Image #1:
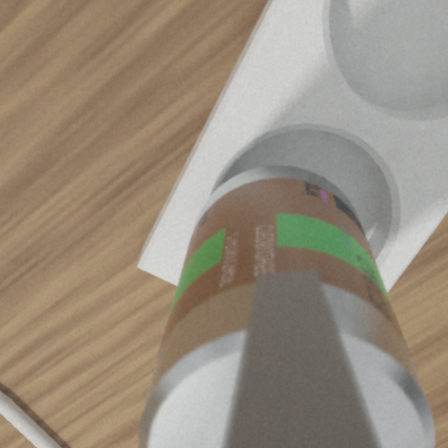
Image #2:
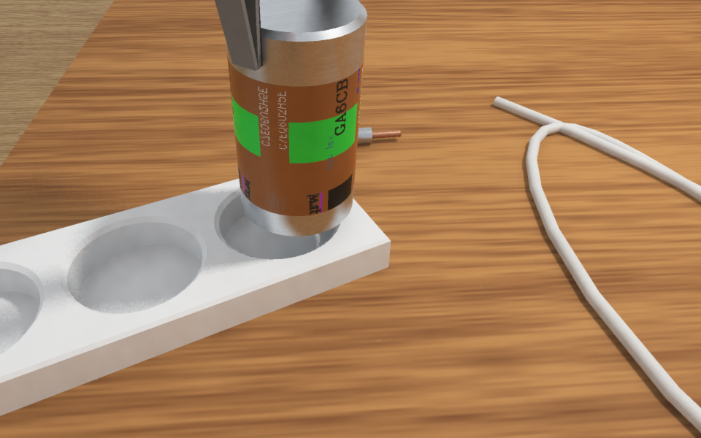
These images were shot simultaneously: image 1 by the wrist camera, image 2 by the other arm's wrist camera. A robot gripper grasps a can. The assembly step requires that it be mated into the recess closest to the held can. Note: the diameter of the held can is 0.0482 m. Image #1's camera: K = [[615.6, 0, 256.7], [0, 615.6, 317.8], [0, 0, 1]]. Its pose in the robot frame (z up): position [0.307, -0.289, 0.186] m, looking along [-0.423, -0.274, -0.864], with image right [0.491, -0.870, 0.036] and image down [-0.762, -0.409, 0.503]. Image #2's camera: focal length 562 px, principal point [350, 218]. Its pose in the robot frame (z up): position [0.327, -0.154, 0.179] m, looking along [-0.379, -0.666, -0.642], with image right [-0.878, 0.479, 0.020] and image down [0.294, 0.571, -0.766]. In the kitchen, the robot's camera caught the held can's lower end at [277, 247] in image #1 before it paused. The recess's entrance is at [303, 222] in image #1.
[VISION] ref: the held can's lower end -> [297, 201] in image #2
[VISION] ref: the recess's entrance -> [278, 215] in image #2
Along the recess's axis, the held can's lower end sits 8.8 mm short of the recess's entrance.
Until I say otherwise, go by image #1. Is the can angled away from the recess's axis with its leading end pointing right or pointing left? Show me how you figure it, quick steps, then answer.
Leading end at [277, 247]
10 mm back along its center line: [277, 262]
If it were straight, that would be at [279, 262]
The difference has a component of 1.7 px left
At about 3.73 px/mm, that's 1.7 / 3.73 = 0.5 mm
Its back end leans asin(0.5 / 10) = 3° that way, so its leading end points right
=> right
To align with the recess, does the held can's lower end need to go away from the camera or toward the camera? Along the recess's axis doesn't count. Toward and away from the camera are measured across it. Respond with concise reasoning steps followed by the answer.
Image #1: leading end at [277, 247], recess at [303, 222]
Image #2: leading end at [297, 201], recess at [278, 215]
Let g be the gap along the axis, d the offset away from image #1's camera, and s the offset to the right in image #1
s ≈ -8.9 mm
In image #1 it looks 4.6 mm out along the axis: 0.38 g + 0.92 d + 0.06 s = 4.6
In image #2 it looks 5.3 mm out along the axis: 0.77 g + 0.56 d + 0.29 s = 5.3
Solving: g = 8.8 mm, d = 1.9 mm
=> toward
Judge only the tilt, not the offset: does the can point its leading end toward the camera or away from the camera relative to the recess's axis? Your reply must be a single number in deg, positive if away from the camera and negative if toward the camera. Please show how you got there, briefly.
If it were straight, the can would be seen about 24° from end-on
It's seen about 23° from end-on
Its back end leans 24 - 23 = 1° toward the camera, so its leading end points away from the camera
=> 1
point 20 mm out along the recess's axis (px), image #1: [311, 250]
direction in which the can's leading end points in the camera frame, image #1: [0.01, -0.50, 0.87]
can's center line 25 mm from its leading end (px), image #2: [297, 154]
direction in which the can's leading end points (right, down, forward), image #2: [-0.06, 0.74, 0.67]
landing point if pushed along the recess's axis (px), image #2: [298, 217]
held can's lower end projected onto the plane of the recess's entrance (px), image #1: [275, 235]
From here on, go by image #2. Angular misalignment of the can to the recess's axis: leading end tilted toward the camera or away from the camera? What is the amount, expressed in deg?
away, 2°
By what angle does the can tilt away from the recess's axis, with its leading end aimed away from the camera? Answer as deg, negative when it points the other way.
2
